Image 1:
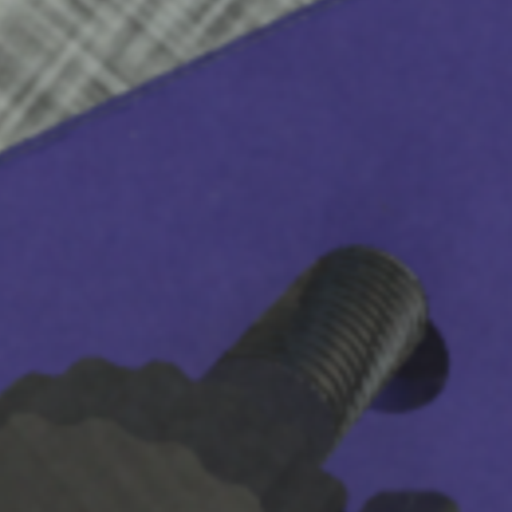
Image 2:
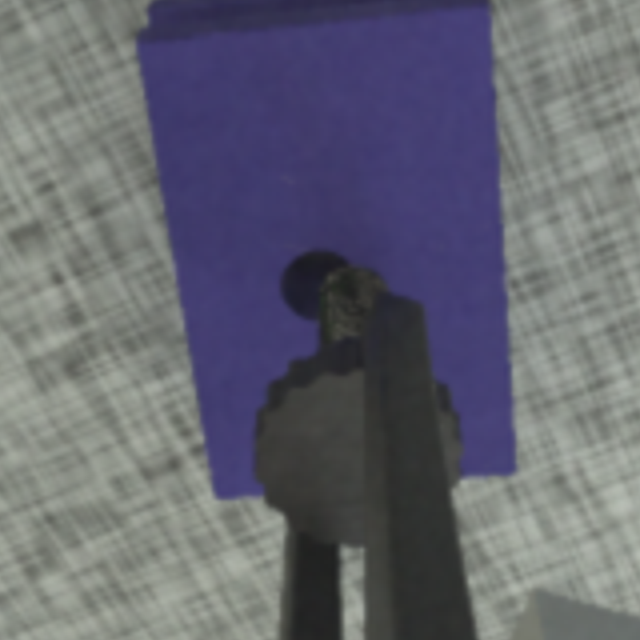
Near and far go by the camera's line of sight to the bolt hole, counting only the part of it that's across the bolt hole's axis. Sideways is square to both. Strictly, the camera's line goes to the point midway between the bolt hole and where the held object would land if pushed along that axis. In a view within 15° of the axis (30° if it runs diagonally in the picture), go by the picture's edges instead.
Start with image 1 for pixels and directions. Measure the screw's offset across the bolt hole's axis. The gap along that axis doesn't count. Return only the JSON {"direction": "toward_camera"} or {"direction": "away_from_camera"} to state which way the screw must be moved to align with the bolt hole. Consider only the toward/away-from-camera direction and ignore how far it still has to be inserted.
{"direction": "away_from_camera"}
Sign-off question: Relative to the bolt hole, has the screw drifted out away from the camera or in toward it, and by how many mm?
In toward the camera, 3.6 mm
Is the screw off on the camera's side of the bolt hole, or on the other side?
the camera's side
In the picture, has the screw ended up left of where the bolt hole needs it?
Yes
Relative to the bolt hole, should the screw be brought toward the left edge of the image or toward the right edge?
It should be brought toward the right edge.
